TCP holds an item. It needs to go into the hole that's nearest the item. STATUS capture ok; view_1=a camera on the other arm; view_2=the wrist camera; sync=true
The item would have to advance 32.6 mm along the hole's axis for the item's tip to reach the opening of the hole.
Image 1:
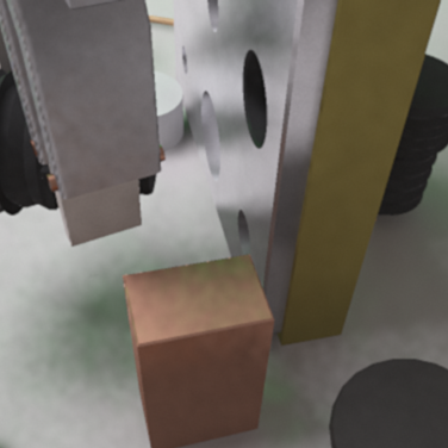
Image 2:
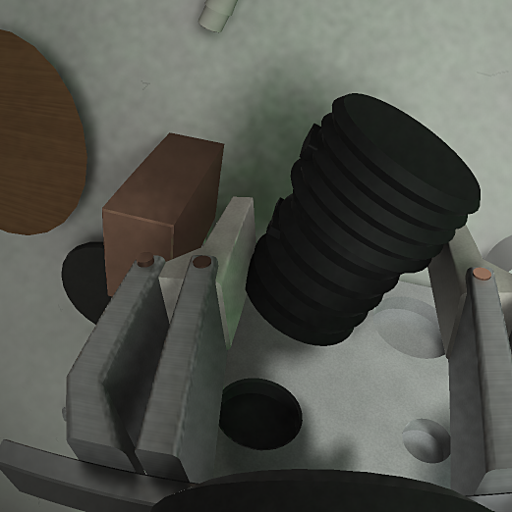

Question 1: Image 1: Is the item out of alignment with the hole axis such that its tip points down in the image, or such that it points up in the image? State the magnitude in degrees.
down, 11 degrees

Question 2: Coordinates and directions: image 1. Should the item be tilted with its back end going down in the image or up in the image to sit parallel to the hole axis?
down

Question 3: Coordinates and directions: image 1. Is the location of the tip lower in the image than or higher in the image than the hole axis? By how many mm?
lower, 14.9 mm

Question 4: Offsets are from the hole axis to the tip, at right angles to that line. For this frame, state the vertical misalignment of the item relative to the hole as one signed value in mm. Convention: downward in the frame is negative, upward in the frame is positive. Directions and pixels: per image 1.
-14.9 mm

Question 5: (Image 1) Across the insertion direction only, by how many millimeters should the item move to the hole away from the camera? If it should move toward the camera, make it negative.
-14.7 mm

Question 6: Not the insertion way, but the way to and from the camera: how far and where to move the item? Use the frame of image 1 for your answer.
14.7 mm closer to the camera

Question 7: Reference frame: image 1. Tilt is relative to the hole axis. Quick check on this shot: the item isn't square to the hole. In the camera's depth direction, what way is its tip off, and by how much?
Toward the camera, 12°

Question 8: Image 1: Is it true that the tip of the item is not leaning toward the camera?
No
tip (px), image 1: (154, 158)
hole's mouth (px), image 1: (254, 100)
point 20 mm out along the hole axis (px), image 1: (192, 106)
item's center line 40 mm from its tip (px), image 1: (32, 146)
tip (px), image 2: (289, 308)
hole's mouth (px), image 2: (259, 412)
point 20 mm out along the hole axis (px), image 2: (267, 378)
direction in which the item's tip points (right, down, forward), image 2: [-0.51, 0.71, 0.49]
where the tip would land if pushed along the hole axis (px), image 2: (273, 369)
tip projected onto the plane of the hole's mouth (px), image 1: (248, 147)

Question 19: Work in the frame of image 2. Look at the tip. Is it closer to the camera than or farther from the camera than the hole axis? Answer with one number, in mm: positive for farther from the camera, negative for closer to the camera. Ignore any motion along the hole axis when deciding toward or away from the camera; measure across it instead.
20.9
